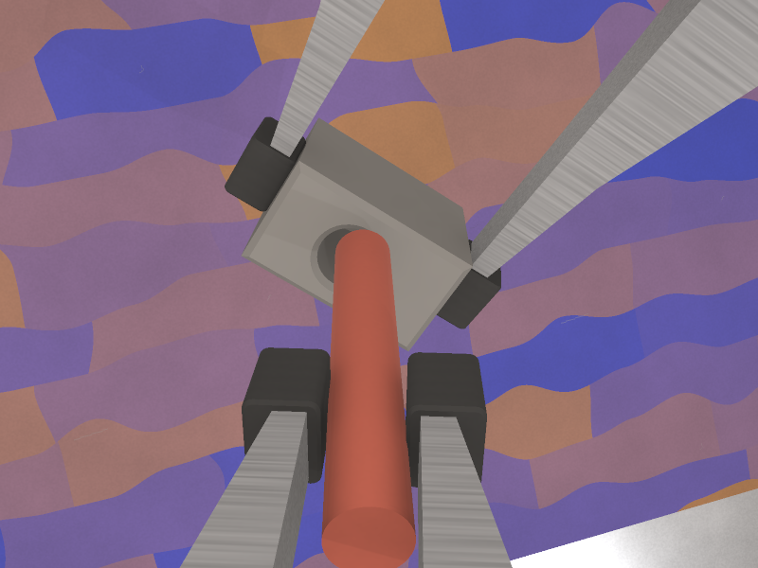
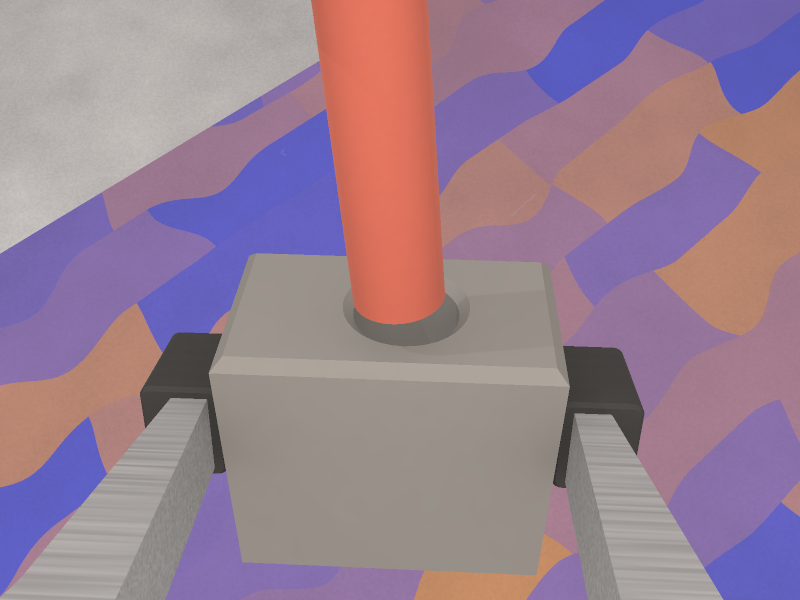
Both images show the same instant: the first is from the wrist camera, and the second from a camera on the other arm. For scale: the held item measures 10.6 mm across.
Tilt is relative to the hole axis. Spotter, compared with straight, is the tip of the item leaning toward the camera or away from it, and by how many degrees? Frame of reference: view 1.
Toward the camera, 3°
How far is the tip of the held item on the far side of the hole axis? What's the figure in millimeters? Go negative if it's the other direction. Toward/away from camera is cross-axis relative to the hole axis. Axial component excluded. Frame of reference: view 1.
-3.9
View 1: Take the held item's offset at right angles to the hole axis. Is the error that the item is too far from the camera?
No
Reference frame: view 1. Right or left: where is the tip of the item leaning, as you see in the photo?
left
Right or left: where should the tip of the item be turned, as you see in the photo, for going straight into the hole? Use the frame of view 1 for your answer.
right
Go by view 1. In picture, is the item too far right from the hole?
Yes
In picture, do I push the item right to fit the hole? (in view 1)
No
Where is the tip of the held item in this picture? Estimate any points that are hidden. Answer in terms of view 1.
(362, 254)
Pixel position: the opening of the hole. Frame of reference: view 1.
(349, 260)
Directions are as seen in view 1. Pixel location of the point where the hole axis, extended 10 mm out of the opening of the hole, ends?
(345, 281)
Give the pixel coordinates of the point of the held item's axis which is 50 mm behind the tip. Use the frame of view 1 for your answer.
(366, 415)
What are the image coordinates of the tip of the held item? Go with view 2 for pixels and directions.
(399, 295)
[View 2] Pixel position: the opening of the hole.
(406, 305)
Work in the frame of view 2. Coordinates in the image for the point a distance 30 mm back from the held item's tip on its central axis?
(373, 37)
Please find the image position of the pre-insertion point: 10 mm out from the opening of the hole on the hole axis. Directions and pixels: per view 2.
(407, 236)
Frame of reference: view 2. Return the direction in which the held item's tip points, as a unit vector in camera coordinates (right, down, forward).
[0.08, 0.81, 0.59]
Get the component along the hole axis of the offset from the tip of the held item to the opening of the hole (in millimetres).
4.8 mm
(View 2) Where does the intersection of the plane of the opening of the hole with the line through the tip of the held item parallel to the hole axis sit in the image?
(398, 328)
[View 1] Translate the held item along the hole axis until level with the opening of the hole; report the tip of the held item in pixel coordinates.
(364, 245)
